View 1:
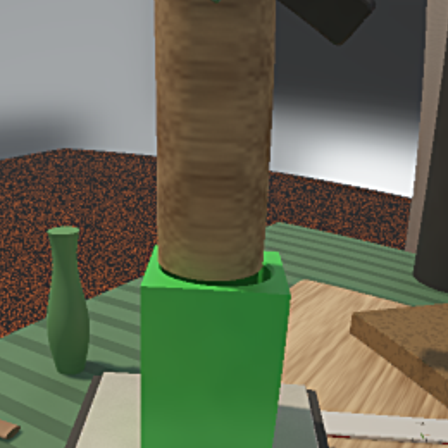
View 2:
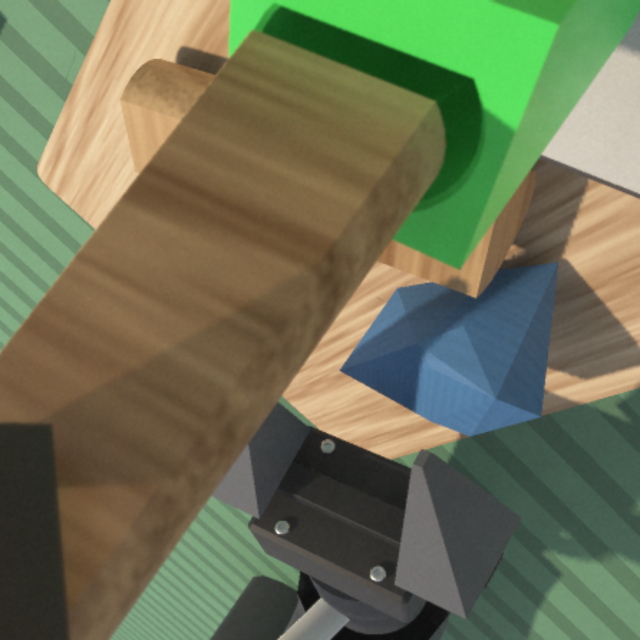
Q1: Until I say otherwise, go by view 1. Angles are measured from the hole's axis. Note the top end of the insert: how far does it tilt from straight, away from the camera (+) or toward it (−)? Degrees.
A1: -5°
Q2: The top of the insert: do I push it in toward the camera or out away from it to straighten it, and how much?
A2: Out away from the camera, 5 degrees
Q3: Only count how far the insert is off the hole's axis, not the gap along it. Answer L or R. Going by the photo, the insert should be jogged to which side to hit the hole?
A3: R
